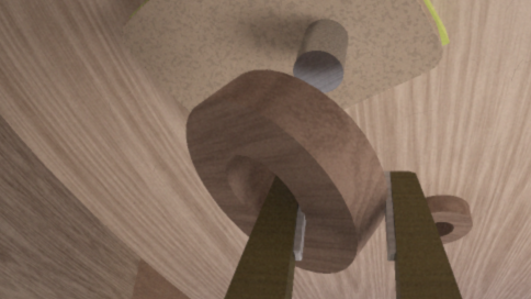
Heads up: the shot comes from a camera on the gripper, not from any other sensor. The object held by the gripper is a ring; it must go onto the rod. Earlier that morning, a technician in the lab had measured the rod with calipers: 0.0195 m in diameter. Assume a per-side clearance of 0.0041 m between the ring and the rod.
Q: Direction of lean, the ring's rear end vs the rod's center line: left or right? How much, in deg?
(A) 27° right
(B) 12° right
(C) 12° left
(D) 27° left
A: D

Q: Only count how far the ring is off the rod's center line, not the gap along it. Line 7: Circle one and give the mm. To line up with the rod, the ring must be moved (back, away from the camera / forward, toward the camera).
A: Forward, toward the camera, 1 mm

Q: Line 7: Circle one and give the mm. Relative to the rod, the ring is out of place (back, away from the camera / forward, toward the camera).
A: Back, away from the camera, 1 mm

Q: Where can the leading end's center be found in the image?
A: (296, 161)

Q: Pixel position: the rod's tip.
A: (318, 72)

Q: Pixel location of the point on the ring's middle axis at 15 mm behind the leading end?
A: (264, 193)

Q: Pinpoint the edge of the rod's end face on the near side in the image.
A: (323, 51)

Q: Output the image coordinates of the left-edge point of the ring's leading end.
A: (222, 110)

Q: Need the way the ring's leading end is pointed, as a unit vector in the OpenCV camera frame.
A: [0.53, -0.60, 0.60]

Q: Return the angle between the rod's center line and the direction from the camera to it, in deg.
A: 33°

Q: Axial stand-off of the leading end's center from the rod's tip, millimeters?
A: 47 mm

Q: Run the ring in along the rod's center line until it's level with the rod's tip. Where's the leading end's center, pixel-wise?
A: (316, 74)

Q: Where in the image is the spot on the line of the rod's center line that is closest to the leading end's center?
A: (298, 159)

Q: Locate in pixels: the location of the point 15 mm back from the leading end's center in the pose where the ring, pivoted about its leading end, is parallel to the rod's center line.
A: (288, 201)

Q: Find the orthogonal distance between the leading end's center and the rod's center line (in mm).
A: 1 mm
